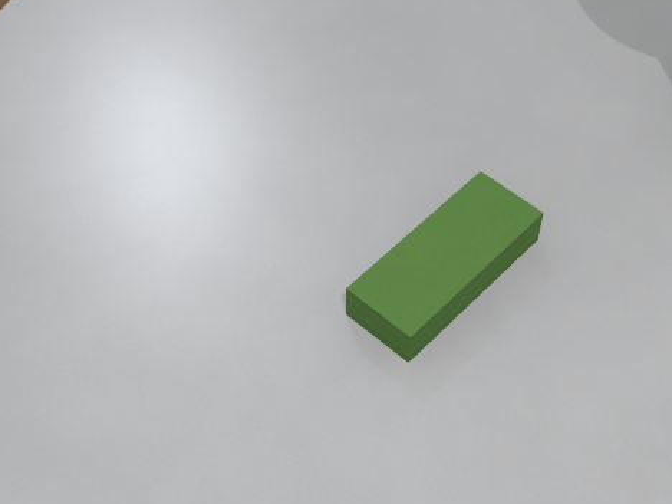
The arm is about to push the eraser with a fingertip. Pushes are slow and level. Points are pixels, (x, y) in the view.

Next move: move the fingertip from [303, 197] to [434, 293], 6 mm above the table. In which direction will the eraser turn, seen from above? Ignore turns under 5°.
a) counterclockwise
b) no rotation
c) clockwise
a
